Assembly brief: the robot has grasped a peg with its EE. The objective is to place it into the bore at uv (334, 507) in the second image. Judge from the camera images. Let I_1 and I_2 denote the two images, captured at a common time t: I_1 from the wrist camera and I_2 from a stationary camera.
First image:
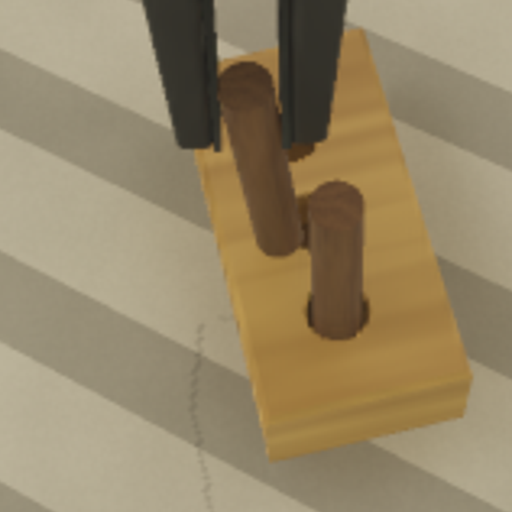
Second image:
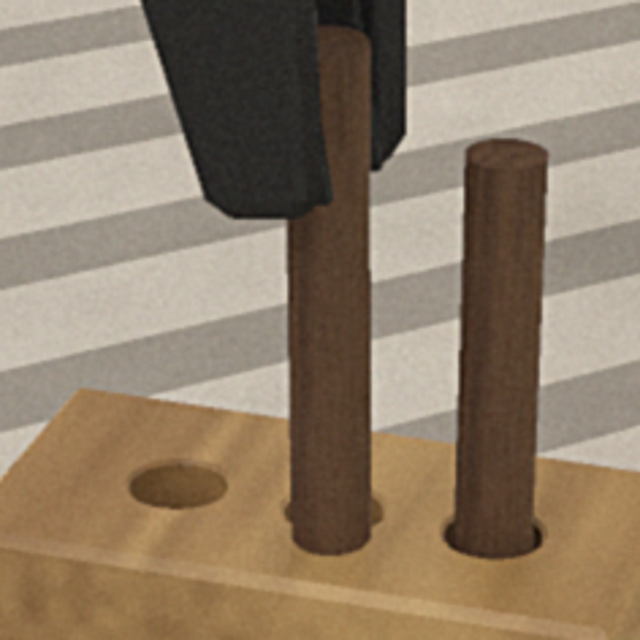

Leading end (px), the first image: (279,236)
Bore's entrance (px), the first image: (312,220)
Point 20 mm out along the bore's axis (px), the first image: (309,147)
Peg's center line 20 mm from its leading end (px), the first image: (263,166)
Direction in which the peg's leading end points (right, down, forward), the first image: [0.13, 0.43, 0.89]
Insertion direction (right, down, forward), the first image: [0.08, 0.44, 0.89]
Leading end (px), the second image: (331,534)
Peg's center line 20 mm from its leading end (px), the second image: (329,291)
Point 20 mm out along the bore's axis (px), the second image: (337,261)
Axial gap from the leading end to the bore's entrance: 0.3 mm
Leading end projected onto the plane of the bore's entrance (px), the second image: (331,538)
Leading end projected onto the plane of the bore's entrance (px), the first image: (279,237)

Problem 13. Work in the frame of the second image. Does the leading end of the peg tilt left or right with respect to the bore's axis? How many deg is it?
1 degree right

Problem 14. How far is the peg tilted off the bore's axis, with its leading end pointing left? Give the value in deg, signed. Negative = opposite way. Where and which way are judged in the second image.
-1

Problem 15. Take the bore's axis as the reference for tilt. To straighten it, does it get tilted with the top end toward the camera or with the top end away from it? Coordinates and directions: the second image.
Top away

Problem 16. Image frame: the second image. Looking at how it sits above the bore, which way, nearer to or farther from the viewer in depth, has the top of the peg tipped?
Toward the viewer

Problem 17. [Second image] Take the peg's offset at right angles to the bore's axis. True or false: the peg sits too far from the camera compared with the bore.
False

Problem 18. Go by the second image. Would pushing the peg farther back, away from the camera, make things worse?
No

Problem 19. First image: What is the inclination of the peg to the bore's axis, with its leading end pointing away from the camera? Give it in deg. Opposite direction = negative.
1
